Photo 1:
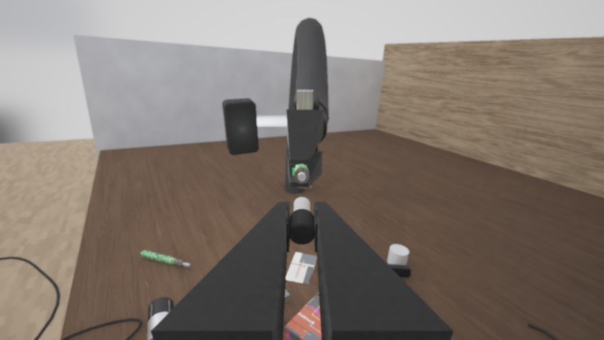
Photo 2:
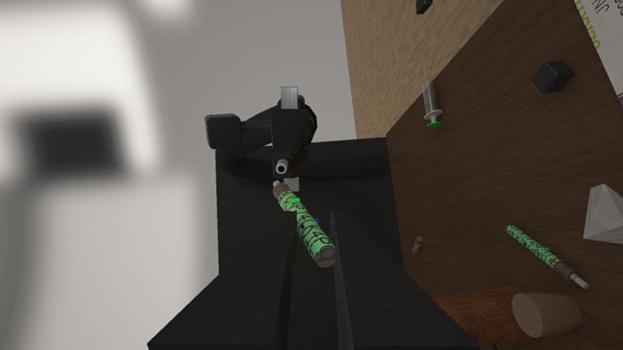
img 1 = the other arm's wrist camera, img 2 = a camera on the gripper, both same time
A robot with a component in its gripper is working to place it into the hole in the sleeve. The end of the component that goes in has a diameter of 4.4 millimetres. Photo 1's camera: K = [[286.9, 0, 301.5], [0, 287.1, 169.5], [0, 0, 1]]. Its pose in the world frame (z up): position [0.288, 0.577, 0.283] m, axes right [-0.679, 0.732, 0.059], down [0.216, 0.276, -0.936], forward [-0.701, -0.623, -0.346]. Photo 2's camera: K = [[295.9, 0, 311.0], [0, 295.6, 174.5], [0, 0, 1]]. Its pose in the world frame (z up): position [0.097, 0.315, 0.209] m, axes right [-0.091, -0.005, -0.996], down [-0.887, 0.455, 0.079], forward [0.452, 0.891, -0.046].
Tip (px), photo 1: [301, 177]
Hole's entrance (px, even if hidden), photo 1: [301, 203]
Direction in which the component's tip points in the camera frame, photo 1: [0.01, 0.08, -1.00]
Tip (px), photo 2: [276, 183]
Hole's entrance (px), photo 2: [281, 169]
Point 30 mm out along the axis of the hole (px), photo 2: [275, 185]
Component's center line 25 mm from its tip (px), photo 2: [287, 199]
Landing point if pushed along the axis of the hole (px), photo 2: [281, 169]
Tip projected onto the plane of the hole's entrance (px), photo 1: [301, 203]

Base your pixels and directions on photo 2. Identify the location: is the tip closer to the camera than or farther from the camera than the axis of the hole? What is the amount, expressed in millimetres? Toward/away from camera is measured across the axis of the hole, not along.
0.0 mm

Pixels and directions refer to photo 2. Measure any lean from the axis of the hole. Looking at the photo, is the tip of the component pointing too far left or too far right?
It's pointing too far left.

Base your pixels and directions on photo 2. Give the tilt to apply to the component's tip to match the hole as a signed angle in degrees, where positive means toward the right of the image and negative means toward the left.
+19.0°

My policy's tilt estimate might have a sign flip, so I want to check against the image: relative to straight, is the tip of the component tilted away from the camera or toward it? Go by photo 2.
The tip is tilted away from the camera.

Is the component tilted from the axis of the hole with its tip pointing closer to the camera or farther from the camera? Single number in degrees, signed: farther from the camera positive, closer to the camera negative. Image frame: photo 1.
-20.4
